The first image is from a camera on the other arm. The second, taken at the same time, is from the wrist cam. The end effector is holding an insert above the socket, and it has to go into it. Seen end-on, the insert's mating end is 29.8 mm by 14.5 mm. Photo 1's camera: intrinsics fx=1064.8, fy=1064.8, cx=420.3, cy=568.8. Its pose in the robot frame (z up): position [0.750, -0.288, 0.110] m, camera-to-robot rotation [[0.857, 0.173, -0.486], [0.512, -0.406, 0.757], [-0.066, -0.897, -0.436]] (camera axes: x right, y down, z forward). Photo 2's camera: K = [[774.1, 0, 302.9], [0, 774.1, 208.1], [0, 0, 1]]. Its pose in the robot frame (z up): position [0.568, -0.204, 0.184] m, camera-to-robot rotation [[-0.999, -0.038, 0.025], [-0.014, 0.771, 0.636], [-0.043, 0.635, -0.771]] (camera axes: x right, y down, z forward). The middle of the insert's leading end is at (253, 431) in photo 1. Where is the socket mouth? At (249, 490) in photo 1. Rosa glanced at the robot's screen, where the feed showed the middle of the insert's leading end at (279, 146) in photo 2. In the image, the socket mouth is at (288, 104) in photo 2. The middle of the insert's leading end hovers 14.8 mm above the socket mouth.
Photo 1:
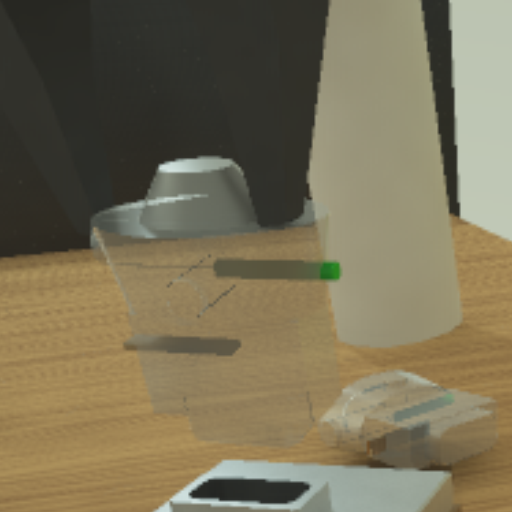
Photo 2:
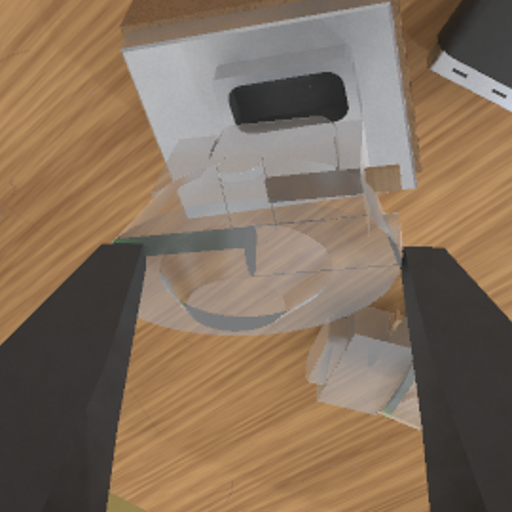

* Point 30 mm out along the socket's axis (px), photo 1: (232, 374)
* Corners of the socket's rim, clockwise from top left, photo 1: (182, 497), (210, 476), (316, 482), (291, 505)
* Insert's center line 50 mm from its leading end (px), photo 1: (210, 231)
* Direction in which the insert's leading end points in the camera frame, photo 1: [0.10, 0.81, 0.58]
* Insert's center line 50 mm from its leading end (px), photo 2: (248, 260)
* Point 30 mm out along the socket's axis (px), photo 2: (280, 173)
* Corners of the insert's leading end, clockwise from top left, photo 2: (217, 127), (332, 114), (340, 165), (229, 176)
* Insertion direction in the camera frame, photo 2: [0.04, -0.64, 0.77]
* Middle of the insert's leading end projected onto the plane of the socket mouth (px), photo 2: (283, 114)
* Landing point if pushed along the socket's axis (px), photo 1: (261, 486)
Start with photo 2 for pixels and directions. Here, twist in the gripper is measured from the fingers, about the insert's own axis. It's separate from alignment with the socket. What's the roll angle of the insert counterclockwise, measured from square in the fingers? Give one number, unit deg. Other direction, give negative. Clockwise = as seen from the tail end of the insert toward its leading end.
+11
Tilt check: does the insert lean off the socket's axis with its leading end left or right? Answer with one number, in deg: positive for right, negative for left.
+4
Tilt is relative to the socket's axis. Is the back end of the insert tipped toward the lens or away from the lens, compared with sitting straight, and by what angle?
Toward the lens, 9°
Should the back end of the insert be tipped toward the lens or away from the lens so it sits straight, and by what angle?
Away from the lens, 9°
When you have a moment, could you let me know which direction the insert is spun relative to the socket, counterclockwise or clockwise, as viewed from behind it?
Clockwise
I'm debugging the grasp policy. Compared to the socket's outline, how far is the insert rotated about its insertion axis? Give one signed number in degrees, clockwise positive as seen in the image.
2°
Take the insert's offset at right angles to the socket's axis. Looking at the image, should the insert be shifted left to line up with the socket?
No
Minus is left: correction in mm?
1 mm
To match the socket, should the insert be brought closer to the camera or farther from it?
Closer
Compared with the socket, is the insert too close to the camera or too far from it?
Too far
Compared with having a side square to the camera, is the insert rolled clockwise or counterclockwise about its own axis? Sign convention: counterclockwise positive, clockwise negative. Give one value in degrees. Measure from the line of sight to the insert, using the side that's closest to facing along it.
+24
